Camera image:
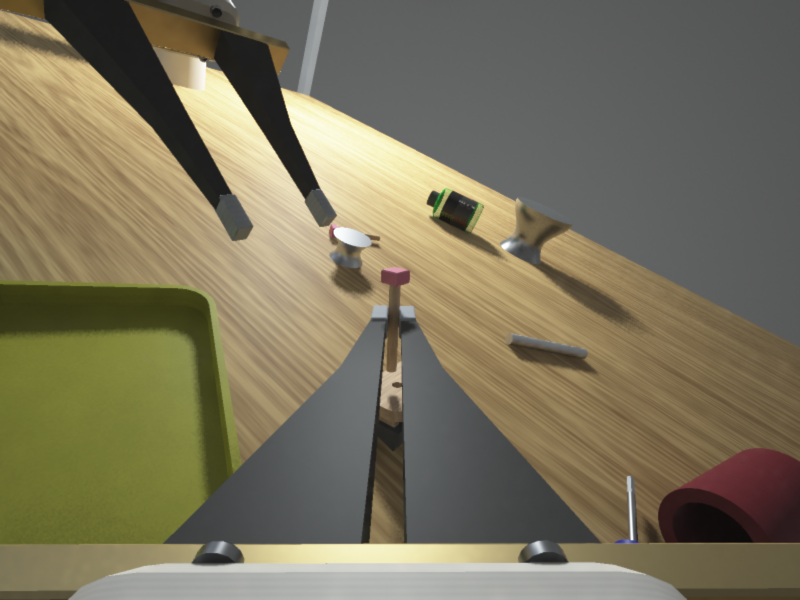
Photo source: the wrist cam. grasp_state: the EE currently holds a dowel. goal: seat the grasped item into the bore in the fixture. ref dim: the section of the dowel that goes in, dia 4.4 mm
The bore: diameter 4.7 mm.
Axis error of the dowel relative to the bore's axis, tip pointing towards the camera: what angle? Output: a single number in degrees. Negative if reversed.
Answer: 0
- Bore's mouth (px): (397, 384)
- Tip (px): (391, 369)
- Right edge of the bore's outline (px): (402, 385)
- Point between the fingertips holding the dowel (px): (393, 315)
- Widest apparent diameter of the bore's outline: 11 px
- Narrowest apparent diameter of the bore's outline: 6 px
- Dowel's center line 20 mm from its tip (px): (393, 325)
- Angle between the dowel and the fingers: 89 deg
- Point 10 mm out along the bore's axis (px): (398, 364)
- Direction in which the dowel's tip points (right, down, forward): [-0.05, 0.95, 0.31]
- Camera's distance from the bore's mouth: 15.5 cm
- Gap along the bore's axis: 7.9 mm
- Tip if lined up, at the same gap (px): (398, 368)
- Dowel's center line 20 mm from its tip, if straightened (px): (393, 325)
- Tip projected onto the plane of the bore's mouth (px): (390, 386)
